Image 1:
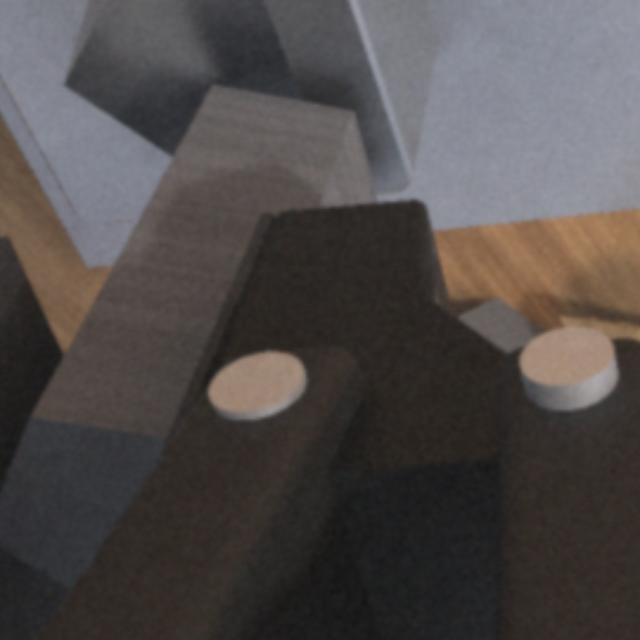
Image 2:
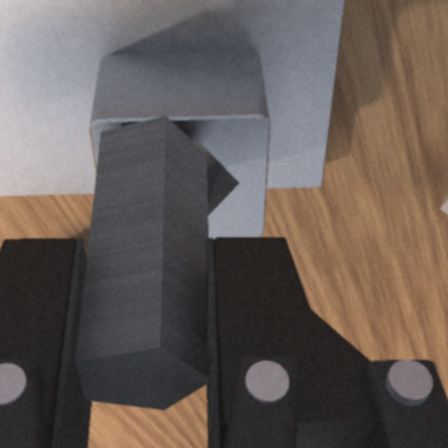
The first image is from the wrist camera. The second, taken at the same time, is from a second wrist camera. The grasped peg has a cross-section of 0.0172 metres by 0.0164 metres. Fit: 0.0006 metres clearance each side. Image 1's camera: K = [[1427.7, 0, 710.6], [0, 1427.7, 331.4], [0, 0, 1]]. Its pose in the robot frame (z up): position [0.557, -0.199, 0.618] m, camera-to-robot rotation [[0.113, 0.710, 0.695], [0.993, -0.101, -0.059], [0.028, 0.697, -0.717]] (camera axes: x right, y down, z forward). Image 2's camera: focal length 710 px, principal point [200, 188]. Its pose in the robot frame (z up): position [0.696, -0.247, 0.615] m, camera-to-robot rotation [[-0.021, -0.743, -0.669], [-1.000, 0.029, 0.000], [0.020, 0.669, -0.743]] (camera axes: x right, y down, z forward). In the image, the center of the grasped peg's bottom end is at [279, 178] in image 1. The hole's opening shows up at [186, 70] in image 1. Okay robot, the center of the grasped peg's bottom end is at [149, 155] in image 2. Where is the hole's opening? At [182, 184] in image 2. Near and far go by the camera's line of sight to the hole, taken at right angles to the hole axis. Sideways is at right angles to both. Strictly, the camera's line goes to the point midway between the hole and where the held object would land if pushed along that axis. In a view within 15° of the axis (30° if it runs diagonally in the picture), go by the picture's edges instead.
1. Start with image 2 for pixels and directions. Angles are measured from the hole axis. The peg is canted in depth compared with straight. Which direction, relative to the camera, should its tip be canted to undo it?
Away from the camera
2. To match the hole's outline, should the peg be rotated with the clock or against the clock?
against
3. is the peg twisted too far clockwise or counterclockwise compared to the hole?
clockwise
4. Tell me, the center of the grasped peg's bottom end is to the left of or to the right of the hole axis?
left
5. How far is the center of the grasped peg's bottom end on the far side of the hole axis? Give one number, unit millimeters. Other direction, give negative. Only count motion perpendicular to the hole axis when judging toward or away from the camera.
-9
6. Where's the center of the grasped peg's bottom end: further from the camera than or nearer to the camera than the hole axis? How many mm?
nearer, 9 mm
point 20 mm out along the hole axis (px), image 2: [182, 273]
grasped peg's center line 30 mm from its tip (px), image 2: [142, 319]
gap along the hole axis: 3 mm
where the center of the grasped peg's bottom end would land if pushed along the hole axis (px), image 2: [150, 144]
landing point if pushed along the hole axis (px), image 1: [285, 157]
